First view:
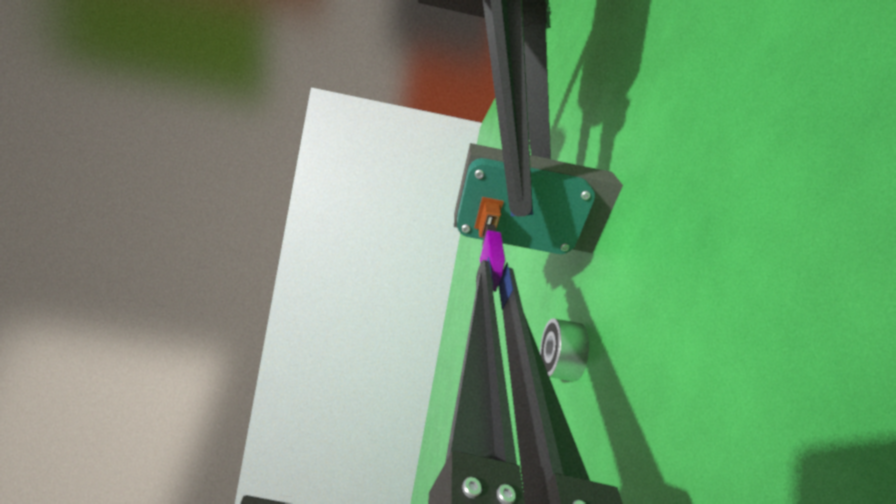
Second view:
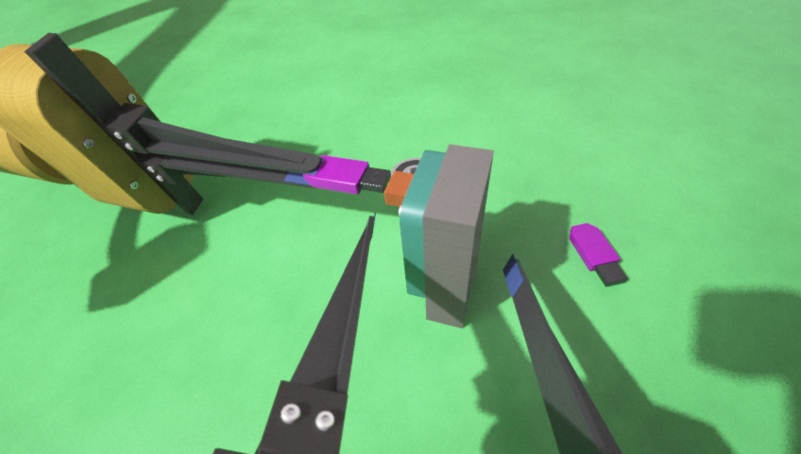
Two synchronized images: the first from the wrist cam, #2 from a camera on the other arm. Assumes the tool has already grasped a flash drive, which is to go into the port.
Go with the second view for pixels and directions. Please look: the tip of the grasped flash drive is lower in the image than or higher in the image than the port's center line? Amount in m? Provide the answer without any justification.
higher, 0.0024 m

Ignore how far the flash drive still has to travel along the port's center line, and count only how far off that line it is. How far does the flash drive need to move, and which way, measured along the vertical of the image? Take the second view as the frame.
2.4 mm toward the bottom

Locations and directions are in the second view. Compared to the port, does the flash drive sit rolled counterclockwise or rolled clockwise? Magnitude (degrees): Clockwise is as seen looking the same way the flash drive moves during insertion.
counterclockwise, 0.4°

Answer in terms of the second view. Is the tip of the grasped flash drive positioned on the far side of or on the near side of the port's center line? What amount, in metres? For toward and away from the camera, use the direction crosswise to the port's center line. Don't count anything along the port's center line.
far side, 0.0024 m

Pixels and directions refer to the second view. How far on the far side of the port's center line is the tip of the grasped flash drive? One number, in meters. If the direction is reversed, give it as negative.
0.0024
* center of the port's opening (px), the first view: [489, 226]
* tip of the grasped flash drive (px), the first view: [488, 234]
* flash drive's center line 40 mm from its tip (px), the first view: [494, 278]
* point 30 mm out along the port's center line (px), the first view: [493, 257]
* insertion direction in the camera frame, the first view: [0.03, -0.52, 0.85]
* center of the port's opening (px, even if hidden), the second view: [389, 187]
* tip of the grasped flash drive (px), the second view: [387, 181]
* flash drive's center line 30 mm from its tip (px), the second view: [330, 172]
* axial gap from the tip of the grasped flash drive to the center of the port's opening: 0.0024 m
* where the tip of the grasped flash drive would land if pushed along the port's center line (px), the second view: [391, 182]
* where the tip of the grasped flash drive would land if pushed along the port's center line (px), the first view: [488, 232]

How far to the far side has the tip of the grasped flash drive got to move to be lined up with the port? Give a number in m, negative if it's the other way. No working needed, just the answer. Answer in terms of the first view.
-0.0032

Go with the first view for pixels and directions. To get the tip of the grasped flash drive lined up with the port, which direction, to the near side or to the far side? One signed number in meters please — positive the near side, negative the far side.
0.0032
